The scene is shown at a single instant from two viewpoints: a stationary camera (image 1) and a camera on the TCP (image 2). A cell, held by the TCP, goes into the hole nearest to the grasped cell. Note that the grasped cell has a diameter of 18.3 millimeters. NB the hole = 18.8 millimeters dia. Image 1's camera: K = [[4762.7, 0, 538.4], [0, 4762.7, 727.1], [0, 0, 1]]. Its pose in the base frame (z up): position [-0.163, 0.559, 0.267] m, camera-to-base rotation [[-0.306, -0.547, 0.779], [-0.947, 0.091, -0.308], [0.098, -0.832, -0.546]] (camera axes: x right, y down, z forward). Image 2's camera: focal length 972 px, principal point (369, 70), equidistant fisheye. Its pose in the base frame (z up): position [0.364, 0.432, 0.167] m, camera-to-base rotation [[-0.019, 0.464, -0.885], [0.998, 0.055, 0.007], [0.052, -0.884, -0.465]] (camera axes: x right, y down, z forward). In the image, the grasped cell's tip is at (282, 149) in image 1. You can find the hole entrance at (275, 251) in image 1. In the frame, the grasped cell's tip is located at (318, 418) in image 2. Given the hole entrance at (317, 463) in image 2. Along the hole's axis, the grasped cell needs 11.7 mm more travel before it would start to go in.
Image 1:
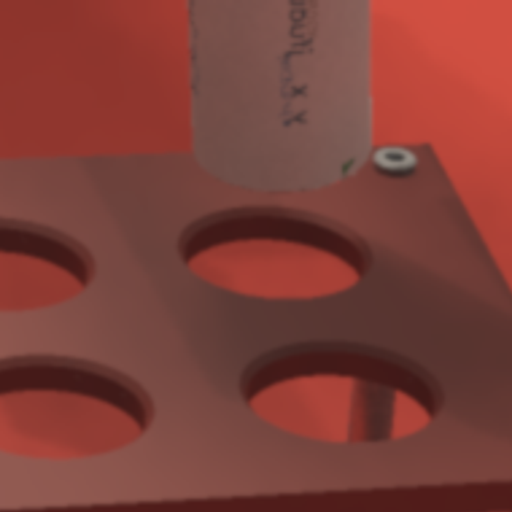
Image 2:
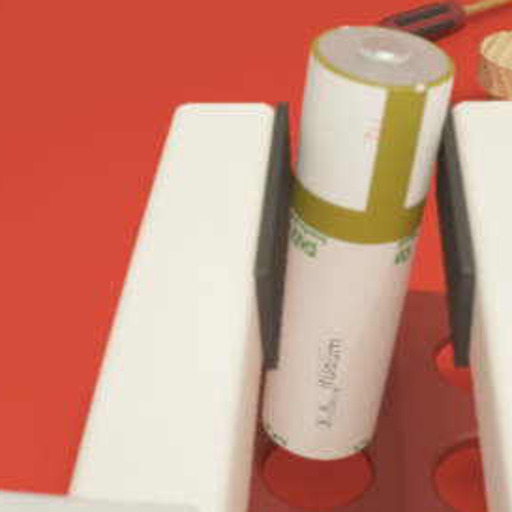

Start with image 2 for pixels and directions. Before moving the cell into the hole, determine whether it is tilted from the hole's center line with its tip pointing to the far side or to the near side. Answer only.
Near side
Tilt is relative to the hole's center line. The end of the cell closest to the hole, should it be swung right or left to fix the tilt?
It should be swung right.
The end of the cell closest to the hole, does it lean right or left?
It leans left.
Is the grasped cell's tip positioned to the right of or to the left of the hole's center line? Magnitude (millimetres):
0 mm
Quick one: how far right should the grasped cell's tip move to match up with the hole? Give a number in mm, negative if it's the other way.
0
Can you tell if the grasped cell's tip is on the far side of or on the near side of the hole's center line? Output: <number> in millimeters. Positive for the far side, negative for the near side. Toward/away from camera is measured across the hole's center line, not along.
0
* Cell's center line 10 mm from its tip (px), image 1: (280, 63)
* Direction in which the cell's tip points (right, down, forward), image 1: [-0.01, 0.80, 0.61]
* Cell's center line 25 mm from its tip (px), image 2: (339, 301)
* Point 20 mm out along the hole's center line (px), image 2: (319, 383)
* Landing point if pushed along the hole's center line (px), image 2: (317, 463)
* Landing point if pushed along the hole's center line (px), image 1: (274, 250)
